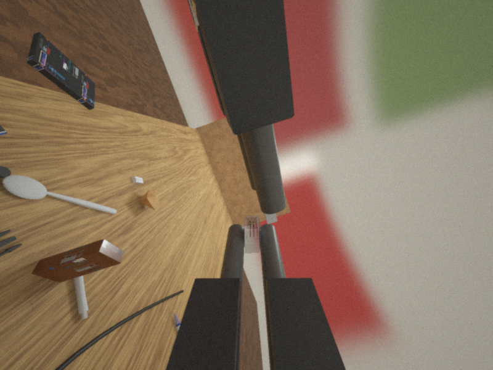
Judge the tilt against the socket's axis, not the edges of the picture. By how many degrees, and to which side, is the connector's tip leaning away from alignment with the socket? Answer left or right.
12 degrees, right
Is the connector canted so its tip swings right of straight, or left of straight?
Right
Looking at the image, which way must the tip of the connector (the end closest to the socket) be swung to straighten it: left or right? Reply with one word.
left
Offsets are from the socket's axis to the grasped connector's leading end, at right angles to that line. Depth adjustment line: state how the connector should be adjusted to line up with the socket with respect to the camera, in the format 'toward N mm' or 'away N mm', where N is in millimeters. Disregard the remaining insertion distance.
toward 6 mm
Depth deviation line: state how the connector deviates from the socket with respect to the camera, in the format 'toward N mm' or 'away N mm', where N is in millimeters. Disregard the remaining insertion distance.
away 6 mm
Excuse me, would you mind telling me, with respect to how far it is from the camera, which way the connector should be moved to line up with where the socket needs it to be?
Nearer the camera
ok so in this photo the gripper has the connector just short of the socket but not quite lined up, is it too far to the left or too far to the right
too far to the right
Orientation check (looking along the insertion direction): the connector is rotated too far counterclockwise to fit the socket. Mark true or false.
True
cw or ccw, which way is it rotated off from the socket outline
ccw
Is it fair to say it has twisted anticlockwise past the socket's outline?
Yes
